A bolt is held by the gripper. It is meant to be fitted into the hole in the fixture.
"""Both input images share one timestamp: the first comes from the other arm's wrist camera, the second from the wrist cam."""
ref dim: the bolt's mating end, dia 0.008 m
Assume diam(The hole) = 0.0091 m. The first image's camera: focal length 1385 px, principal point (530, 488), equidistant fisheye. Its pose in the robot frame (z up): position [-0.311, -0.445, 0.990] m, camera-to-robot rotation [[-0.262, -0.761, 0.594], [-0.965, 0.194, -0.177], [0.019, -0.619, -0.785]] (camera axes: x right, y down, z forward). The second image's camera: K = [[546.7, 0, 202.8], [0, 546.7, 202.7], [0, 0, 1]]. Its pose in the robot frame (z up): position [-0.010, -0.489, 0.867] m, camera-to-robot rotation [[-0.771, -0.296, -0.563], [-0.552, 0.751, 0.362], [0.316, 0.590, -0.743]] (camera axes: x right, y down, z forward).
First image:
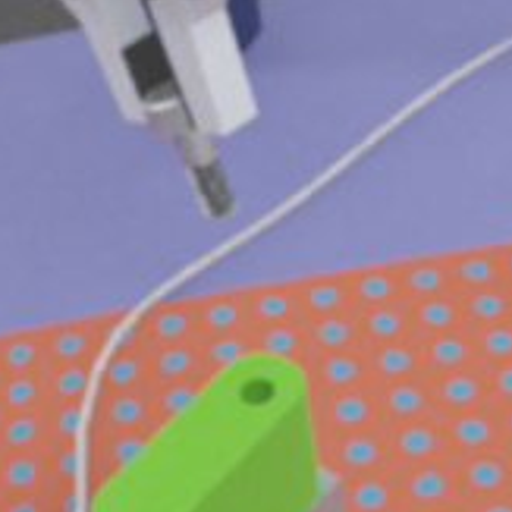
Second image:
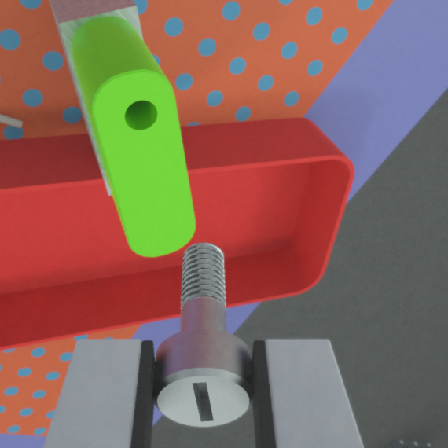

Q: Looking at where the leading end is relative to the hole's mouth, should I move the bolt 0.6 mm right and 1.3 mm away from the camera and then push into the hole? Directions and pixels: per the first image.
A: No. That move goes the wrong way. Swing the bolt's tail end 11 deg right and 15 deg towards the camera, pivoting on its leading end. Move the bolt 0.6 mm right and 1.3 mm towards the camera. Then push it straight in.
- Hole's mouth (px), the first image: (257, 391)
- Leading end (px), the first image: (221, 212)
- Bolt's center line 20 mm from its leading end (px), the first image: (190, 133)
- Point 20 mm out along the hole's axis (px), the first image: (246, 335)
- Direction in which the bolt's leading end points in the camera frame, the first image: [0.23, 0.75, 0.63]
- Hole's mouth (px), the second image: (141, 115)
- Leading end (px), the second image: (203, 256)
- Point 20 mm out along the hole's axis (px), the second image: (160, 154)
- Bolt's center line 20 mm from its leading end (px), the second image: (203, 342)
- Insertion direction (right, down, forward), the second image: [-0.32, -0.59, 0.74]
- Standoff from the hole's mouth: 57.4 mm
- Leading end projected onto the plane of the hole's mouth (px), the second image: (136, 115)
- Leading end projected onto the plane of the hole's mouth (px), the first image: (254, 388)

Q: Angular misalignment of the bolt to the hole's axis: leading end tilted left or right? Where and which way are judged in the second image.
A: Right

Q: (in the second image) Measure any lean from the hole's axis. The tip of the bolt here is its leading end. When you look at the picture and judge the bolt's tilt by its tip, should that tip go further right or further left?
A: The tip should go further left.

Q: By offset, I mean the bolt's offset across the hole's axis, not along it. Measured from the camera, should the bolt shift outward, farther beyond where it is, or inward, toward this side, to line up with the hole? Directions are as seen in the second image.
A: Outward
